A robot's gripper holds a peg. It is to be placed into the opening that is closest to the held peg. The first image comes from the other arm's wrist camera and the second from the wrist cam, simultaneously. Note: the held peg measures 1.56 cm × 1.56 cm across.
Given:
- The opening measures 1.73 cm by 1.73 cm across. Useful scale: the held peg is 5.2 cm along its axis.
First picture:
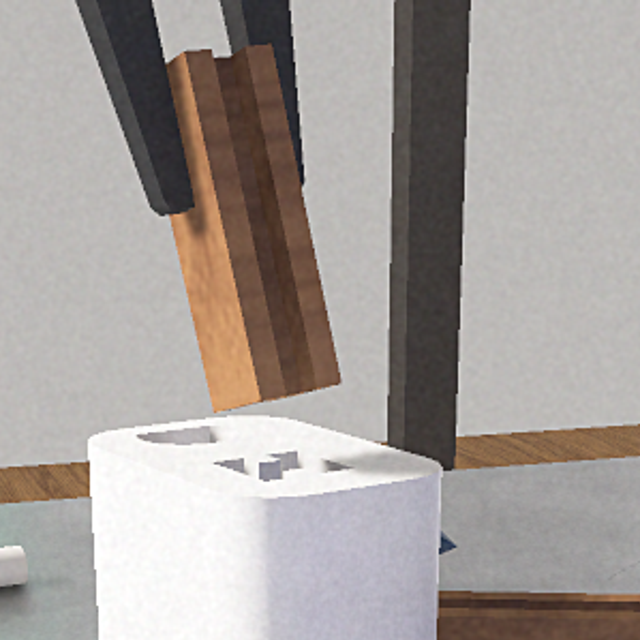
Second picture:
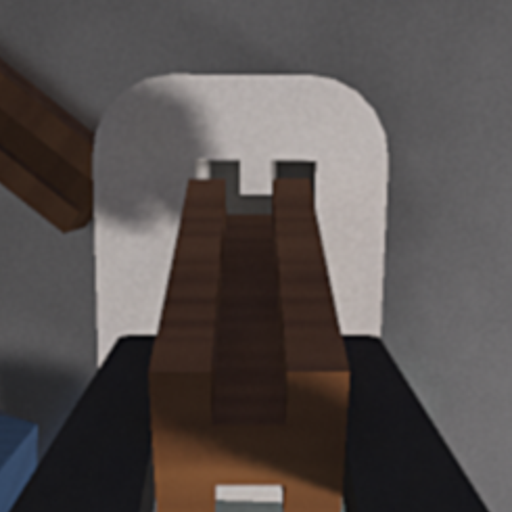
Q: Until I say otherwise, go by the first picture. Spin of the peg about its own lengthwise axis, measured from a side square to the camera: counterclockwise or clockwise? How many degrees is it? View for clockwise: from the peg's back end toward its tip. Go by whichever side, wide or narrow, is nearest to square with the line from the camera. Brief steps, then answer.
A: Across its tip, its midline runs from (236, 407) to (316, 390)
Square to the camera, that would run from (230, 408) to (324, 388)
So it's rolled about 31° counterclockwise
Answer: 31° counterclockwise
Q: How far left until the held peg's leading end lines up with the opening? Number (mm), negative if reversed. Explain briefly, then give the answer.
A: Tip at (277, 398), opening at (281, 465)
Gap along the axis ≈ 10.8 mm
Pushed straight in, it lands at (277, 464)
Its miss has a component of 3.9 px left
Scale that way ≈ 6.04 px/mm
Offset = 3.9 / 6.04 = 0.6 mm
Answer: -0.6
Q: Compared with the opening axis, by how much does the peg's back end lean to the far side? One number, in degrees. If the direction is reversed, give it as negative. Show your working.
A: If it were straight, the peg would be seen about 80° from end-on
It's seen about 91° from end-on
Its back end leans 91 - 80 = 11° to the far side, so its tip points to the near side
Answer: 11
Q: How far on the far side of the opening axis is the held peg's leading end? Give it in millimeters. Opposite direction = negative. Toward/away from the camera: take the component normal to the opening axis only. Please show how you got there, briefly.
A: Tip at (277, 398), opening at (281, 465)
Gap along the axis ≈ 10.8 mm
Pushed straight in, it lands at (277, 464)
Its miss has a component of 1.4 px to the far side
Scale that way ≈ 1.28 px/mm
Offset = 1.4 / 1.28 = 1.1 mm
Answer: 1.1
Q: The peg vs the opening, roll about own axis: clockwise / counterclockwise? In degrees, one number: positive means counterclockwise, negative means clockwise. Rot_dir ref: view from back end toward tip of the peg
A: 0
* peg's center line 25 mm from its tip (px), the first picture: (243, 241)
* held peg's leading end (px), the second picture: (249, 235)
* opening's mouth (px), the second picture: (254, 221)
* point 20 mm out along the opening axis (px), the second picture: (243, 231)
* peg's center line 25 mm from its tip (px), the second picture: (249, 315)
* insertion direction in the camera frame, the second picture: [0.08, -0.22, 0.97]
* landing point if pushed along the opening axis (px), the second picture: (254, 229)
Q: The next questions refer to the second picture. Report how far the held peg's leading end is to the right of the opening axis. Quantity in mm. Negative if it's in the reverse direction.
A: 0.0
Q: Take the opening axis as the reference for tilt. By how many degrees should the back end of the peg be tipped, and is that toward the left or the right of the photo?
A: 4°, toward the left.
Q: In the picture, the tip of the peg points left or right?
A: left
